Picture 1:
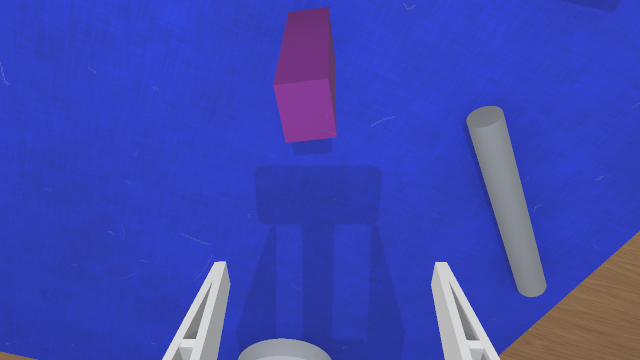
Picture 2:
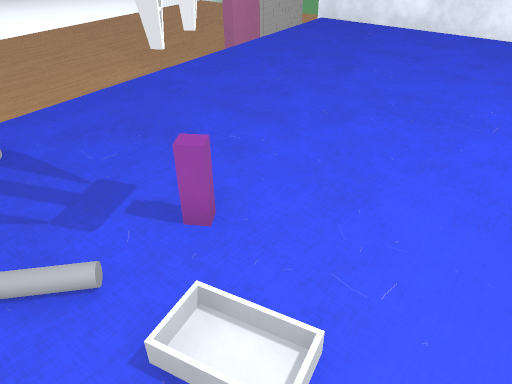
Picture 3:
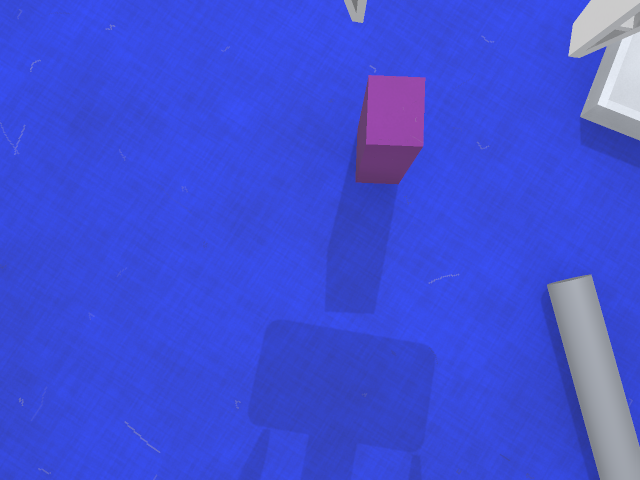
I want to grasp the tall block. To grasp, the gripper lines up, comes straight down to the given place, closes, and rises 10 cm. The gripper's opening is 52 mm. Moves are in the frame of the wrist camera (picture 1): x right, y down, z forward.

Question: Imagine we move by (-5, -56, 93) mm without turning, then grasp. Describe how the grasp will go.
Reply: It's held firmly, and lifts cleanly.

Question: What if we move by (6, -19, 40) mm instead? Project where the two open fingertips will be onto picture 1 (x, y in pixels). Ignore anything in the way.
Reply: (268, 194) and (422, 194)

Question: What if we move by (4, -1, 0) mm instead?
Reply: (243, 267) and (448, 267)

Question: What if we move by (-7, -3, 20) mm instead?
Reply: (216, 250) and (392, 250)

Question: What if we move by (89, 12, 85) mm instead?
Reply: (472, 263) and (594, 263)
